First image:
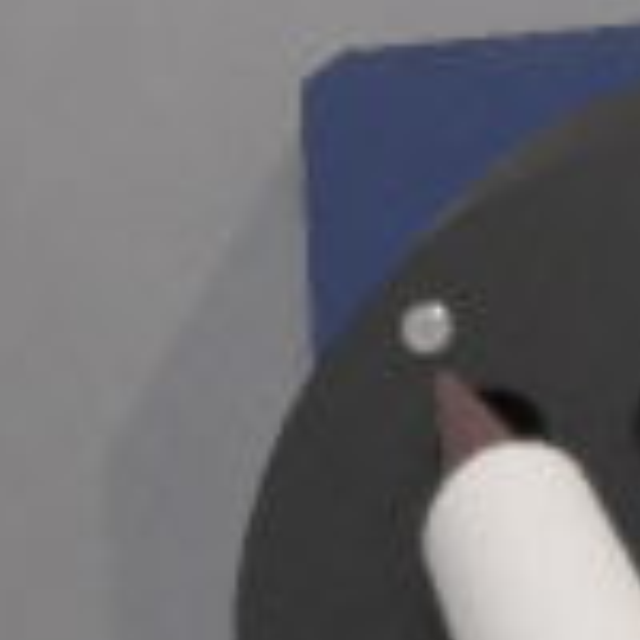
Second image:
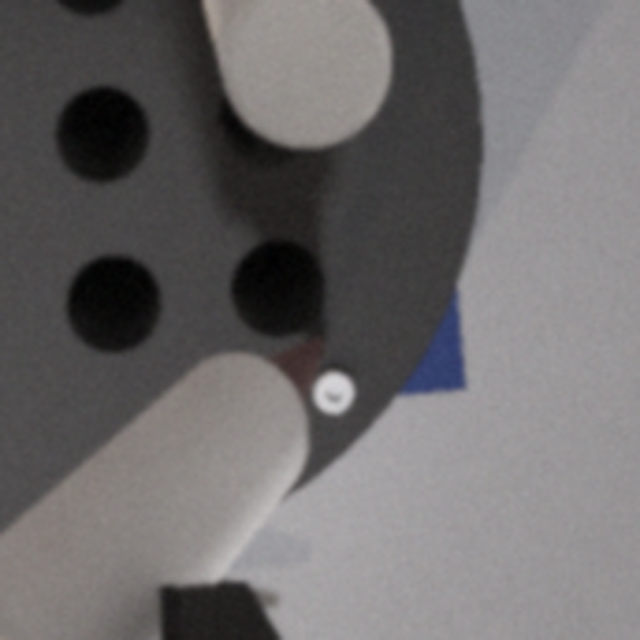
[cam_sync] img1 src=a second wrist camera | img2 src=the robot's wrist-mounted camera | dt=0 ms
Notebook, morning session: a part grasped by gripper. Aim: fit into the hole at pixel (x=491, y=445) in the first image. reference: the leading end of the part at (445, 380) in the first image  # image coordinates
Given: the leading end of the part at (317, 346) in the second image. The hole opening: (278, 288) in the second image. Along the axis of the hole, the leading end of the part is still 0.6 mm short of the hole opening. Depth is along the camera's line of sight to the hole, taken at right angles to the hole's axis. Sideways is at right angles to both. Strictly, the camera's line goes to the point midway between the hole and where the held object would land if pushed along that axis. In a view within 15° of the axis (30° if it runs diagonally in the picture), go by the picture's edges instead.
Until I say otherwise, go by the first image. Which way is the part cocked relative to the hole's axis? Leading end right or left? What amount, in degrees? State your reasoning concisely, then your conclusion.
Leading end at (445, 380)
50 mm back along its center line: (535, 584)
If it were straight, that would be at (341, 545)
The difference has a component of 189.2 px right
At about 10.82 px/mm, that's 189.2 / 10.82 = 17.5 mm
Its tail end leans asin(17.5 / 50) = 20° that way, so its leading end points left
So: 20° left
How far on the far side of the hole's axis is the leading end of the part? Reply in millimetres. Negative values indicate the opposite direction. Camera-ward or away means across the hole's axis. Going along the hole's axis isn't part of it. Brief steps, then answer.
The first image: leading end at (445, 380), hole at (491, 445)
The second image: leading end at (317, 346), hole at (278, 288)
Let g be the gap along the axis, d the offset away from the first image's camera, and s the offset to the right in the first image
s ≈ -8.5 mm
In the first image it looks -4.1 mm out along the axis: 0.34 g + 0.94 d + 0.05 s = -4.1
In the second image it looks 8.5 mm out along the axis: 0.32 g - 0.69 d - 0.65 s = 8.5
Solving: g = 0.5 mm, d = -4.1 mm
So: -4.1
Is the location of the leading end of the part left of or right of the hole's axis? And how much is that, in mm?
8.5 mm left
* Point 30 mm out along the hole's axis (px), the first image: (442, 544)
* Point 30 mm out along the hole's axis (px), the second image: (299, 372)
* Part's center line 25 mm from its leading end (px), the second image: (269, 396)
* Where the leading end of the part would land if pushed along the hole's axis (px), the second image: (317, 344)
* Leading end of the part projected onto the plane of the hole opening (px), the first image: (446, 378)
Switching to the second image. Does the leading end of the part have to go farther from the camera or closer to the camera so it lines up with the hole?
Closer
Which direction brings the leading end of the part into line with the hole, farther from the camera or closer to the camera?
Closer
